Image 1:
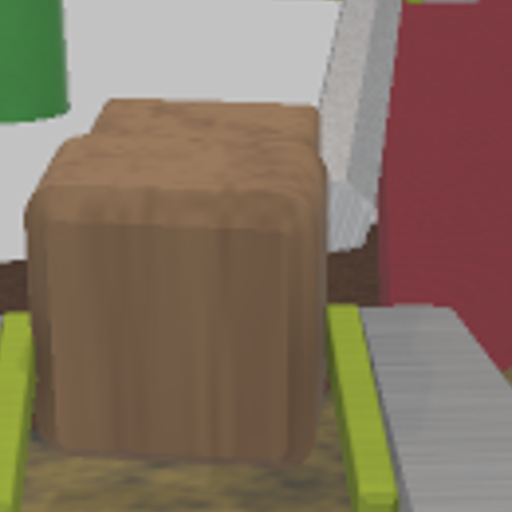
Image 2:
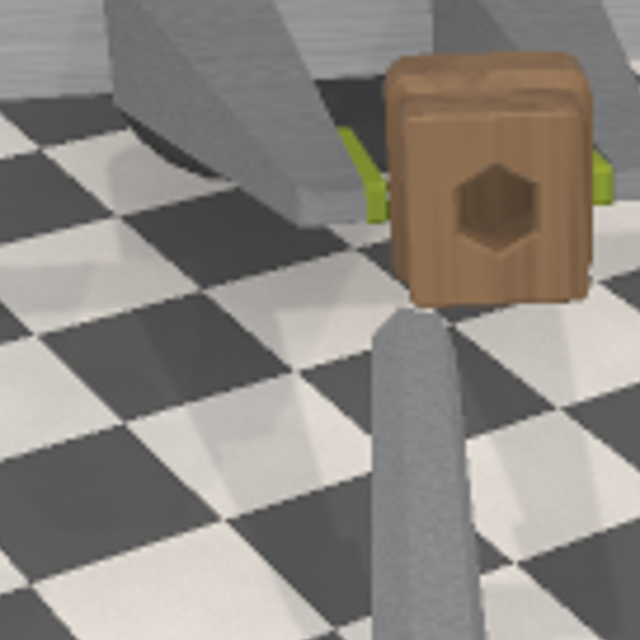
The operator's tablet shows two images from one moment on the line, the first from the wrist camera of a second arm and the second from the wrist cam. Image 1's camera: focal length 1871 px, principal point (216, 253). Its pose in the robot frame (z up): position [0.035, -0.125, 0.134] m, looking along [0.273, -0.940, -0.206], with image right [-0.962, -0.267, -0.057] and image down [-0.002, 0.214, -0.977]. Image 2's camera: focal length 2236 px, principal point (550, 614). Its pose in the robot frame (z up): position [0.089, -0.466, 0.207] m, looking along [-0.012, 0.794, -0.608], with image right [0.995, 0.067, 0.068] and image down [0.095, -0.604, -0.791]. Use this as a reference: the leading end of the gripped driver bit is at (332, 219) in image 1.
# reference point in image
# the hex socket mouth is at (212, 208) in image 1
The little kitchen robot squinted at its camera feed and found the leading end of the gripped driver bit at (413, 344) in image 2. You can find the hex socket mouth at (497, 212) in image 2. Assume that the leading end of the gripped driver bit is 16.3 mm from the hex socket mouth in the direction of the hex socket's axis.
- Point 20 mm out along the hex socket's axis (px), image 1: (241, 122)
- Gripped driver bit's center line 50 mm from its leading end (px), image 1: (363, 47)
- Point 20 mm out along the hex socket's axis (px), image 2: (508, 270)
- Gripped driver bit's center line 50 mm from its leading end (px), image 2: (425, 567)
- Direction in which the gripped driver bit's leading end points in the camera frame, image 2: [-0.07, -0.43, 0.90]
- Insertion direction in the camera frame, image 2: [-0.07, -0.43, 0.90]
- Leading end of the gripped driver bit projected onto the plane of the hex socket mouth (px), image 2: (410, 292)
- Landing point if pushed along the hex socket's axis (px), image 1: (317, 297)
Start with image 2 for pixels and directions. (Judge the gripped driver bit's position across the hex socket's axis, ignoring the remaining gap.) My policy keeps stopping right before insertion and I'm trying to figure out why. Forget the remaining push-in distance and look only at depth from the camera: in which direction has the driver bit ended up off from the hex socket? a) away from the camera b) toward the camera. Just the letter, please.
a
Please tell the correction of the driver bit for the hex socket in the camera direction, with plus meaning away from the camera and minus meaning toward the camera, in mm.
-7 mm
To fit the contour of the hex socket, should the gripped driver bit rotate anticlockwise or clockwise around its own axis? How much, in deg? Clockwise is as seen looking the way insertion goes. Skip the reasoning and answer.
Clockwise, 16°
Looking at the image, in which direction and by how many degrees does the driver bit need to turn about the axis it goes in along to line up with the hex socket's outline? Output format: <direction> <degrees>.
clockwise 16
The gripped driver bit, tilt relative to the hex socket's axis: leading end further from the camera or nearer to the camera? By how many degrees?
0°
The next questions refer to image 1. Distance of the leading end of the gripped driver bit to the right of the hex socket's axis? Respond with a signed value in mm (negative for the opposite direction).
+10
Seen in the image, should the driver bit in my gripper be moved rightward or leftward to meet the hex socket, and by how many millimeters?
Leftward, 10 mm
